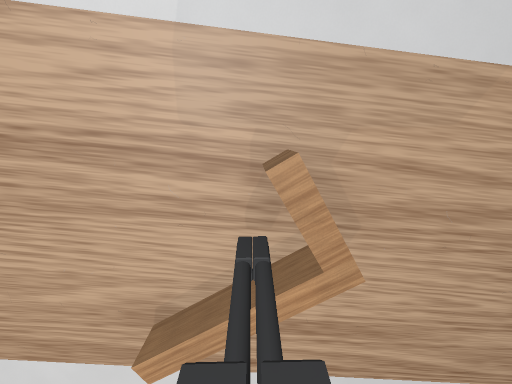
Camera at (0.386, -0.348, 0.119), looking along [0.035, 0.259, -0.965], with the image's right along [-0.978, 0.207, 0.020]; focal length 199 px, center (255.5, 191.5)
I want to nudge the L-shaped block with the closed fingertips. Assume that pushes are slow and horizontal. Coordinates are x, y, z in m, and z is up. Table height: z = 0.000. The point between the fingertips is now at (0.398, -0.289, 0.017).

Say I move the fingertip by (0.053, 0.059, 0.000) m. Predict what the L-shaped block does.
It slides, and turns counterclockwise by about 10° (seen from above).

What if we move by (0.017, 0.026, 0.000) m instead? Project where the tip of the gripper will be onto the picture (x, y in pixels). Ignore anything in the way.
(234, 289)

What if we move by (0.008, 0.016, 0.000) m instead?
(244, 272)
